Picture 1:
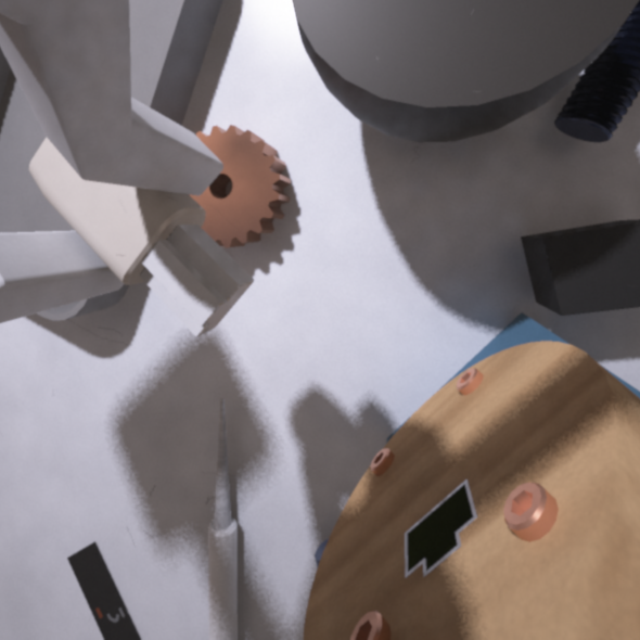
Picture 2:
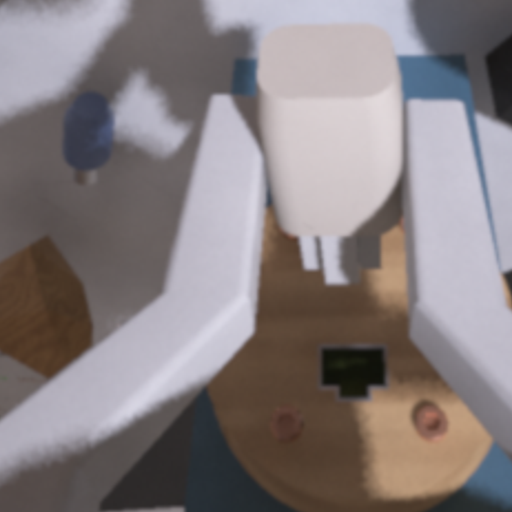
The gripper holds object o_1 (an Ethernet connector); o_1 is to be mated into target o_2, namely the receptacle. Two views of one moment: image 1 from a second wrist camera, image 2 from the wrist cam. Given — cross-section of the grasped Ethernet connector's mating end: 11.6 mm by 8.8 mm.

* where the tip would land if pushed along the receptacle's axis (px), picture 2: (348, 365)
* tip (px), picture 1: (227, 308)
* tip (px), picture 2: (343, 250)
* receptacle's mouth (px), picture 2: (353, 366)
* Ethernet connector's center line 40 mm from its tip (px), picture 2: (328, 84)
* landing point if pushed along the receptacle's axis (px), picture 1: (432, 529)
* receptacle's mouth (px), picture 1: (437, 526)
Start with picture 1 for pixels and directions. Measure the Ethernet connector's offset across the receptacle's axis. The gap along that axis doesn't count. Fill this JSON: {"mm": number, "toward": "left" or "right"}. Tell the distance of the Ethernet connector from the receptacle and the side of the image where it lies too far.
{"mm": 1, "toward": "left"}
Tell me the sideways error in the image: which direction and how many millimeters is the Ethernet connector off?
Left, 1 mm
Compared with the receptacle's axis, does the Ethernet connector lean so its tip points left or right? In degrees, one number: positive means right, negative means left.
1
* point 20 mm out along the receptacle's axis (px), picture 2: (351, 319)
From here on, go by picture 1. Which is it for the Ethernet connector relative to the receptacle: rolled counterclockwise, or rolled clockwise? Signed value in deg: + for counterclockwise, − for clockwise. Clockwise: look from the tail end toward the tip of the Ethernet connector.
-1
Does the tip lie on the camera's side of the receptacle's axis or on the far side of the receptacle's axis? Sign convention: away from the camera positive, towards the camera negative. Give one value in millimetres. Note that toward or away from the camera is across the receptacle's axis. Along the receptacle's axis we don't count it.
1
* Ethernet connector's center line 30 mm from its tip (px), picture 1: (115, 194)
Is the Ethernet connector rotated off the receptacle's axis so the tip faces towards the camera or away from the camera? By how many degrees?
towards, 1°
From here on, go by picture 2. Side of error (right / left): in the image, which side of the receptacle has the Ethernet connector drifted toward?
Left
